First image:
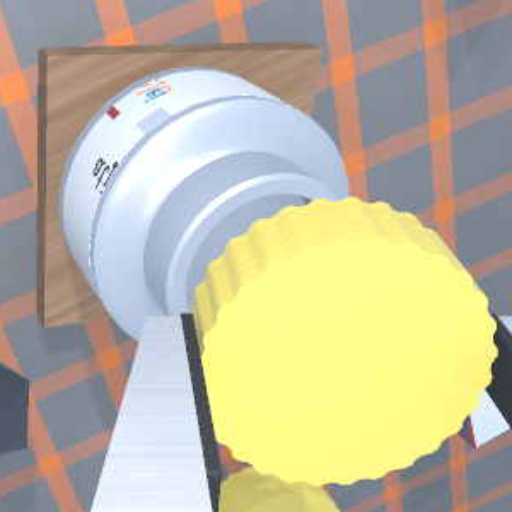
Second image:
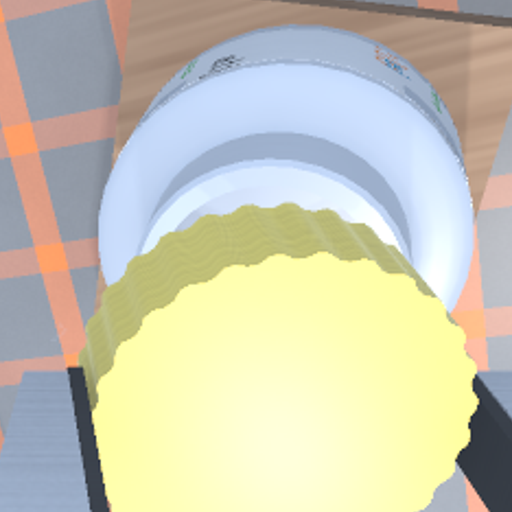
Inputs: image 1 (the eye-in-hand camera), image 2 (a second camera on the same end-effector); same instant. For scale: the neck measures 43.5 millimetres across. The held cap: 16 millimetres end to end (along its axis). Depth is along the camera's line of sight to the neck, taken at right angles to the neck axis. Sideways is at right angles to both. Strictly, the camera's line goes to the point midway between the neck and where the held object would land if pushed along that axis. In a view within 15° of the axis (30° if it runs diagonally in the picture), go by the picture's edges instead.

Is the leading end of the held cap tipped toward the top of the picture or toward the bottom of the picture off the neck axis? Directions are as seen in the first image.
Up

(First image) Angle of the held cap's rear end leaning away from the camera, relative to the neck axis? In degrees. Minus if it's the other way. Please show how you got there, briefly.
Leading end at [323, 324]
10 mm back along its center line: [336, 353]
If it were straight, that would be at [353, 352]
The difference has a component of 8.7 px nearer to the camera
At about 4.02 px/mm, that's 8.7 / 4.02 = 2.2 mm
Its rear end leans asin(2.2 / 10) = 13° that way, so its leading end points further from the camera
=> -13
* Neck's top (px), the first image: [265, 274]
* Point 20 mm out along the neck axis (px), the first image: [314, 321]
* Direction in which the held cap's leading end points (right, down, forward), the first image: [0.00, -0.51, 0.86]
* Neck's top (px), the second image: [266, 292]
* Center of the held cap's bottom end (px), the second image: [252, 367]
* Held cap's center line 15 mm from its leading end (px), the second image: [278, 425]
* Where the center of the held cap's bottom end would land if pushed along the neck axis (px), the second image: [266, 298]
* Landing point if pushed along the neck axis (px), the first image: [265, 269]

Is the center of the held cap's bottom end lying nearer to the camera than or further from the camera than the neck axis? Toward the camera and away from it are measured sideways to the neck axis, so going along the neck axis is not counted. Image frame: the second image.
Further
